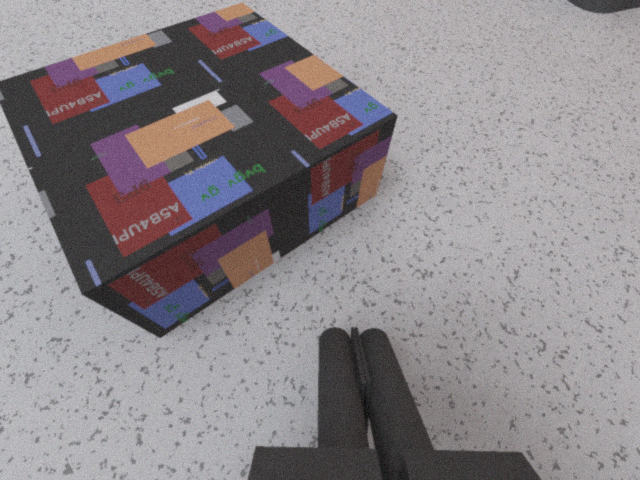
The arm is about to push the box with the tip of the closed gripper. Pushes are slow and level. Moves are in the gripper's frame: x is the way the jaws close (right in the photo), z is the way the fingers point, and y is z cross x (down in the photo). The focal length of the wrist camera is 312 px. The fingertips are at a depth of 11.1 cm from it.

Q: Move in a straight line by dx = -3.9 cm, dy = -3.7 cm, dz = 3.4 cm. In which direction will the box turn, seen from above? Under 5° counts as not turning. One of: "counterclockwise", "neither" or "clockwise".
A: neither
